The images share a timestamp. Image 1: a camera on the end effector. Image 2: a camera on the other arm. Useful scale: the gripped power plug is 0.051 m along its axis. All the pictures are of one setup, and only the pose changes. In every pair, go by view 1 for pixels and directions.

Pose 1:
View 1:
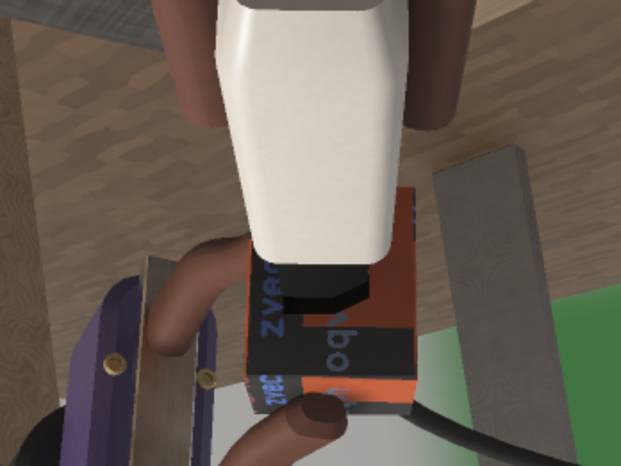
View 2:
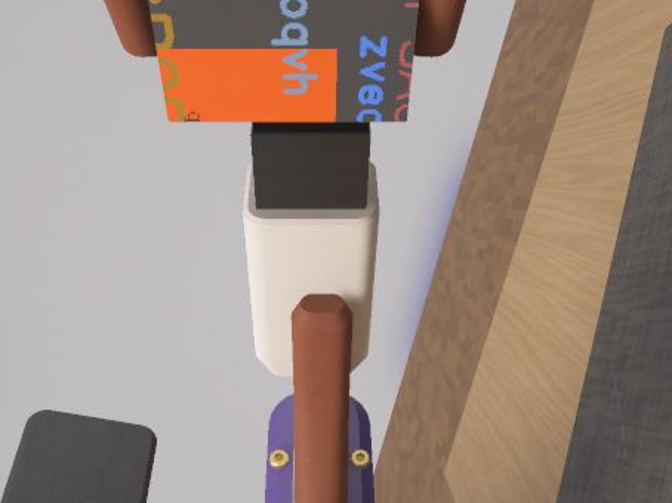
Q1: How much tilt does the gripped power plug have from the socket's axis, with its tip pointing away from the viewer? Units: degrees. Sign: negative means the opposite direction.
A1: 0

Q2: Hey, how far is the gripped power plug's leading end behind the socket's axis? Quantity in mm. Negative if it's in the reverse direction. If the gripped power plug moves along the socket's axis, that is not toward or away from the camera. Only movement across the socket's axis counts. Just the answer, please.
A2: 0.0

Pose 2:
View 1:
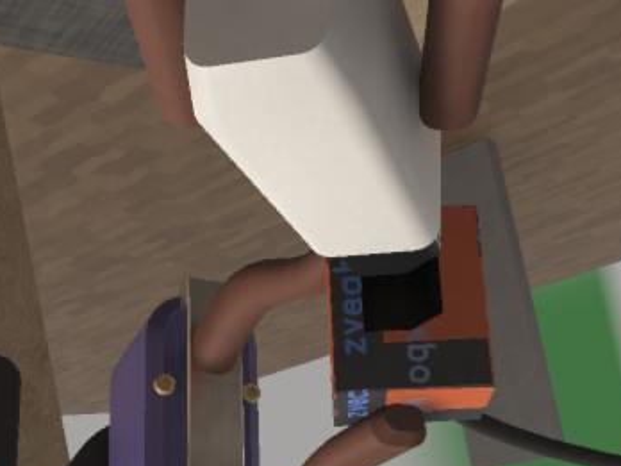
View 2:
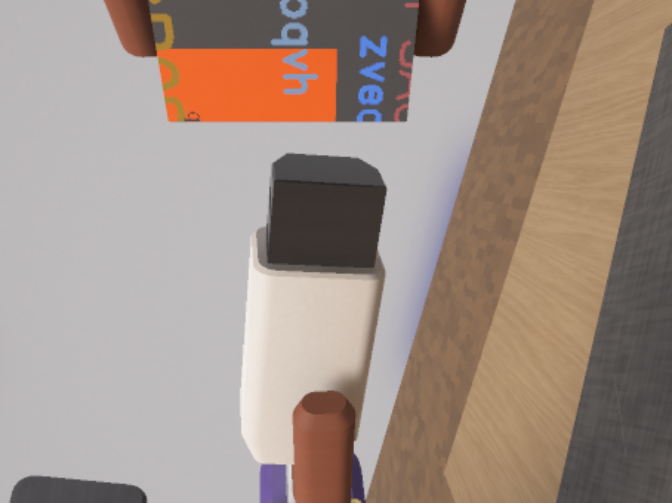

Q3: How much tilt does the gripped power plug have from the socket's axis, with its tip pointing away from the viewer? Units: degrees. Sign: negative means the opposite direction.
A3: 9

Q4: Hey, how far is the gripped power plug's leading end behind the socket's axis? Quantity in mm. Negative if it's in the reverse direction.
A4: 2.1

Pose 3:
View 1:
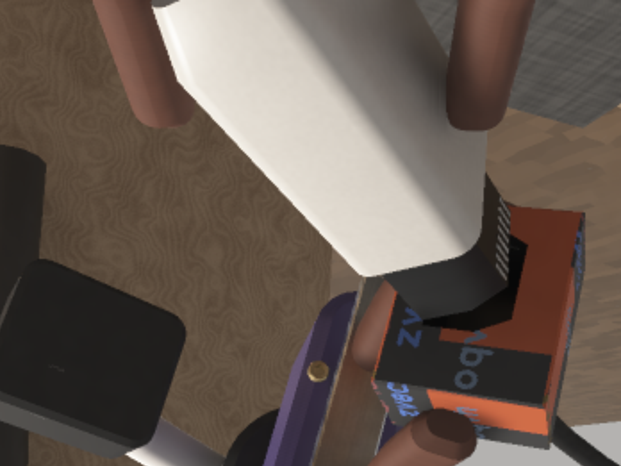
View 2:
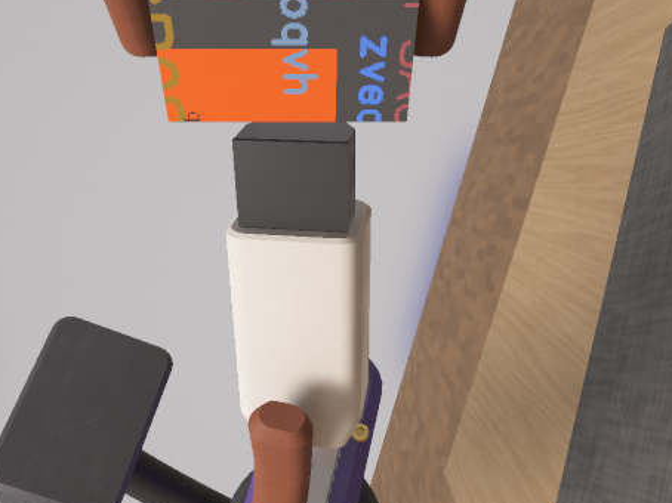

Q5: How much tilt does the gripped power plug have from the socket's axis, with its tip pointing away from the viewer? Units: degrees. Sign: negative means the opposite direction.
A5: -8

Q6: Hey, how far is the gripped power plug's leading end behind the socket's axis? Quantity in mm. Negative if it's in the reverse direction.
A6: -1.7

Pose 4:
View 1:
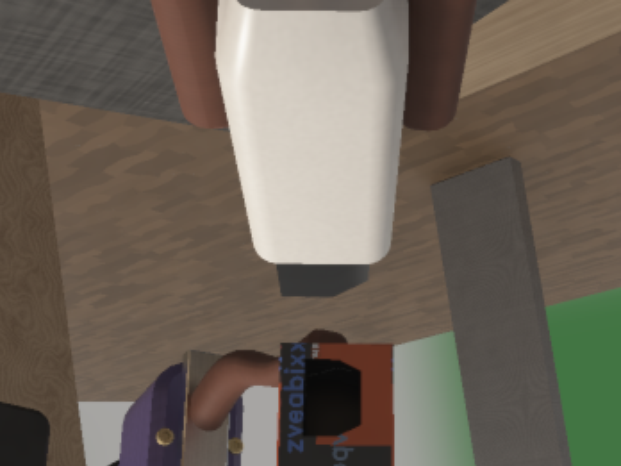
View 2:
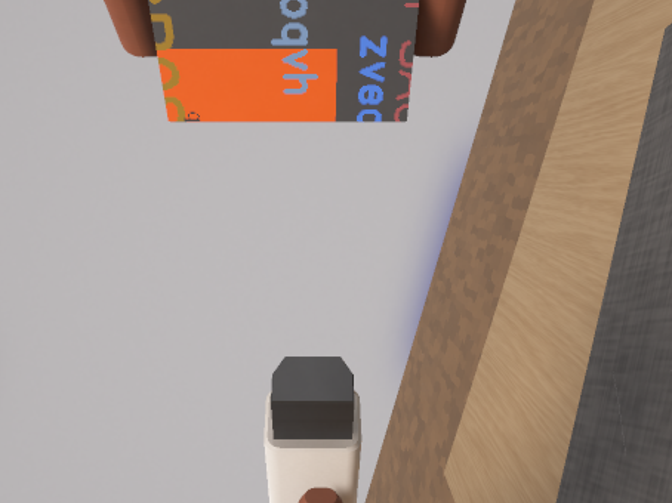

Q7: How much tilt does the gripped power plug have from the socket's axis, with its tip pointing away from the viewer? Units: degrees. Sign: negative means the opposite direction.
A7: 0

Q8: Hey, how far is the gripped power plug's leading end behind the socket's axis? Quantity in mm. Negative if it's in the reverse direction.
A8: 0.0
